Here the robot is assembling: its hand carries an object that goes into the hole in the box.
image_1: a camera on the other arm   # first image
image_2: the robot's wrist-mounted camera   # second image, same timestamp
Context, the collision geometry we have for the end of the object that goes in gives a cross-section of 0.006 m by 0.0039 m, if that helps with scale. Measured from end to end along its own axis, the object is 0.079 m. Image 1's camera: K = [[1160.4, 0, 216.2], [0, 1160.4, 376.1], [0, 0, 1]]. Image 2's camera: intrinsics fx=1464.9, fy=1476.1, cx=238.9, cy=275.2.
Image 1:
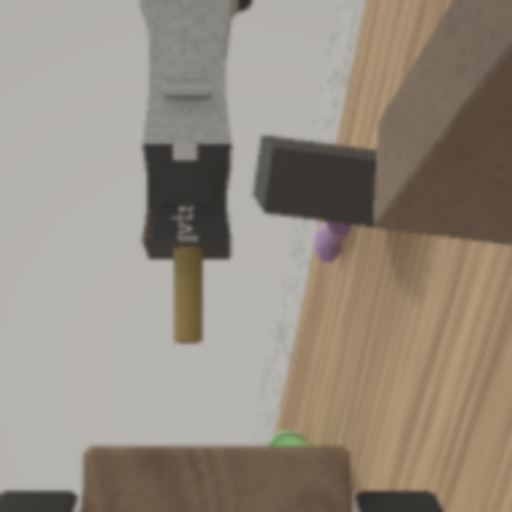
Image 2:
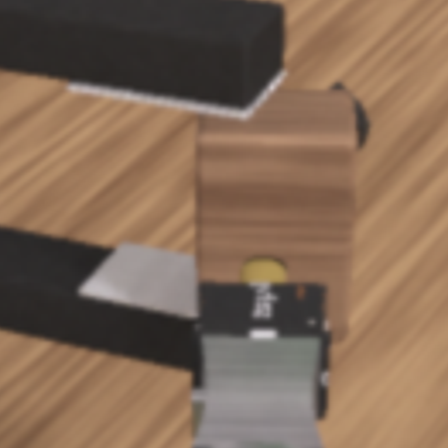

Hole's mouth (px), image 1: (246, 445)
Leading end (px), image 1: (188, 341)
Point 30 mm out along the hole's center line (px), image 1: (245, 216)
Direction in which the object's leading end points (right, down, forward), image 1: [0.00, 1.00, -0.06]
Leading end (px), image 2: (262, 272)
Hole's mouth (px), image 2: (264, 269)
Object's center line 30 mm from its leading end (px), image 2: (259, 409)
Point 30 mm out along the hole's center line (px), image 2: (261, 394)
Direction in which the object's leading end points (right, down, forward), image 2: [0.03, -0.51, 0.86]
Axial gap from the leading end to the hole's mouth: 13.5 mm
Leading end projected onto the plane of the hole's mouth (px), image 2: (264, 221)
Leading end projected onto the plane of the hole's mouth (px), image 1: (187, 445)

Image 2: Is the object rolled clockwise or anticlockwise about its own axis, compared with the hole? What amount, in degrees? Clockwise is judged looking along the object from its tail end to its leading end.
0.0°

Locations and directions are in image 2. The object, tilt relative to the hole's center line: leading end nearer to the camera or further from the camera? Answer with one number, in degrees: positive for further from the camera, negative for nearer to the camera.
0.0

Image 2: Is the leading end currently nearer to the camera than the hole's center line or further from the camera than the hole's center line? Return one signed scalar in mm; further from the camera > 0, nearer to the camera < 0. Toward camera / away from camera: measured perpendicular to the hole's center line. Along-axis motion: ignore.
-7.6

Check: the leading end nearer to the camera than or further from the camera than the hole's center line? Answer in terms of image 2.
Nearer

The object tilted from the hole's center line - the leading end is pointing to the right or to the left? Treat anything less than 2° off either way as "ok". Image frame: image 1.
ok
